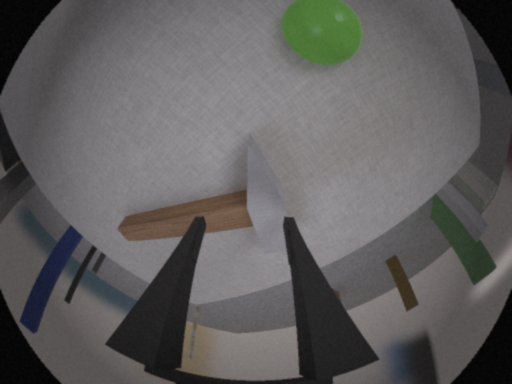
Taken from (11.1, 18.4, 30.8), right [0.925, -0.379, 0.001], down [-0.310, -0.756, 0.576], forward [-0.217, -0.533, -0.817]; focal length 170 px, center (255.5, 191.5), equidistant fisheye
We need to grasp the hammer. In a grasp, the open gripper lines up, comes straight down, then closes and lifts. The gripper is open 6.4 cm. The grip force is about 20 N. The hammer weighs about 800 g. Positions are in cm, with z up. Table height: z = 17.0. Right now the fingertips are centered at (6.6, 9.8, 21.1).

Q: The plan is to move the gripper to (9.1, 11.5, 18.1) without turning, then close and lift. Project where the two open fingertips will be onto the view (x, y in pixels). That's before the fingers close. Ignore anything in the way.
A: (226, 175) and (300, 175)

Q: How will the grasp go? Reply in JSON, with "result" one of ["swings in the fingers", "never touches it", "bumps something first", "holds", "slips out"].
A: {"result": "swings in the fingers"}

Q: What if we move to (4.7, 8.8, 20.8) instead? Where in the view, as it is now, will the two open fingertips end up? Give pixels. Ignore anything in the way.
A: (195, 230) and (265, 231)

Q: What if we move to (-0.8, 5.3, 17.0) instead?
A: (185, 235) and (232, 237)

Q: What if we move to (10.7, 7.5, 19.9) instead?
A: (261, 215) and (329, 214)

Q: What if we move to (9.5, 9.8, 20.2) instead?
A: (238, 203) and (315, 202)

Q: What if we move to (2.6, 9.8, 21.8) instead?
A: (170, 236) and (239, 239)

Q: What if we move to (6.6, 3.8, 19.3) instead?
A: (238, 244) and (295, 243)

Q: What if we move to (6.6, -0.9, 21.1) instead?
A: (254, 276) and (305, 274)

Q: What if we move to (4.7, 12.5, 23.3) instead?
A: (158, 221) and (246, 225)
